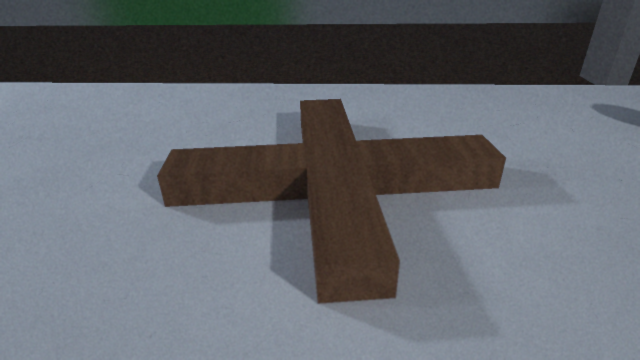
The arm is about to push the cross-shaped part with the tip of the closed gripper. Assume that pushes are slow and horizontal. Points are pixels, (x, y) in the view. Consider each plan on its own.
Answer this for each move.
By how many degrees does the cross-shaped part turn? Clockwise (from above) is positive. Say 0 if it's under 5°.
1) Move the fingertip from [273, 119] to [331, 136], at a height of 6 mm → 14
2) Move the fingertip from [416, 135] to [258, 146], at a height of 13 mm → -33
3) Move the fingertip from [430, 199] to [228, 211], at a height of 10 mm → 40
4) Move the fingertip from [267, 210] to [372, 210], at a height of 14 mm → -18
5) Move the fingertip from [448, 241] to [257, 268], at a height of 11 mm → 29
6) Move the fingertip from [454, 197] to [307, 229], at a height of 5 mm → 22
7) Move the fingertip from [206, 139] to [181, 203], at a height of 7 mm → -24
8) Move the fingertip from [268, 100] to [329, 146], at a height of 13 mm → 12
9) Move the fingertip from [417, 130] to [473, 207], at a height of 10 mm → 36
